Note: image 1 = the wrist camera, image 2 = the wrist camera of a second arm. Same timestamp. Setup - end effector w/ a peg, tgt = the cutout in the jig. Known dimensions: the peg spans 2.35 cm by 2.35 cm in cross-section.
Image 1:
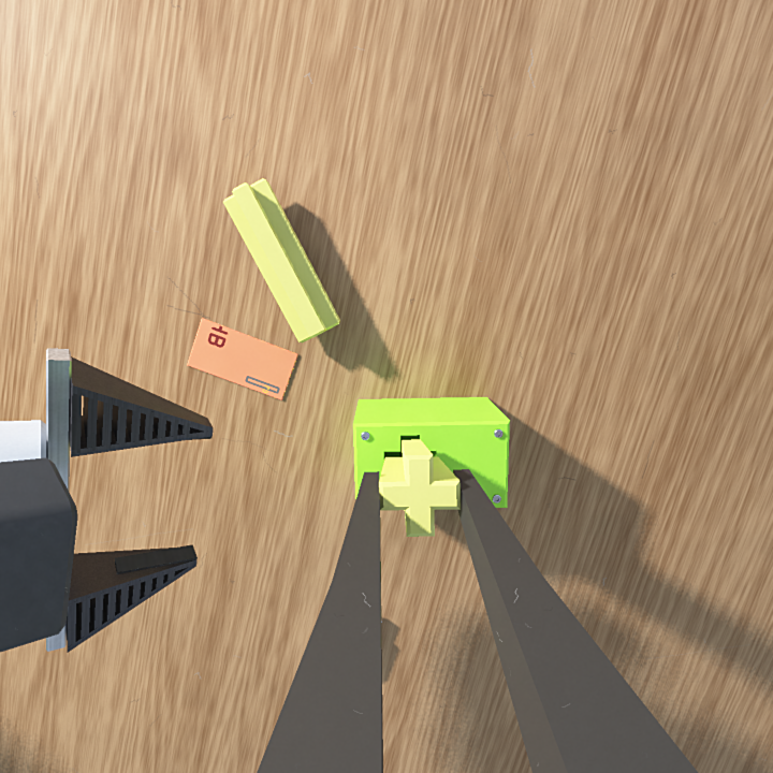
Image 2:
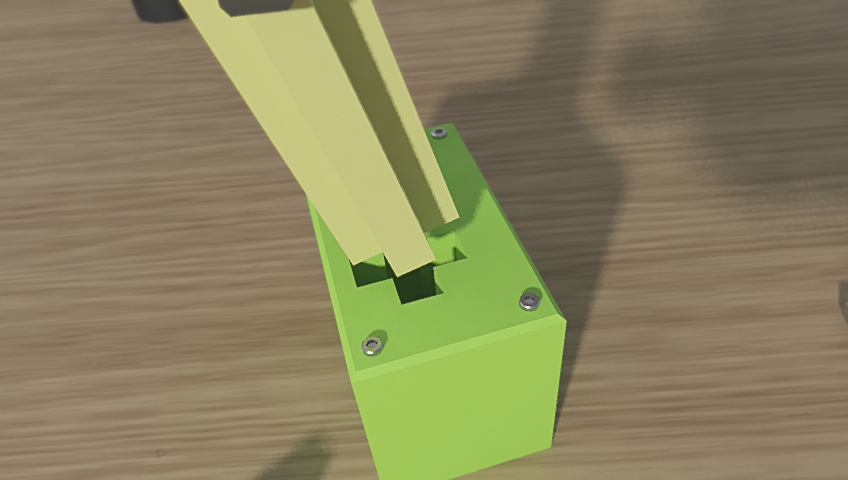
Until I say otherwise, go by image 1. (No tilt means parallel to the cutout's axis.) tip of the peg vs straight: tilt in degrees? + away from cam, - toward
+14°
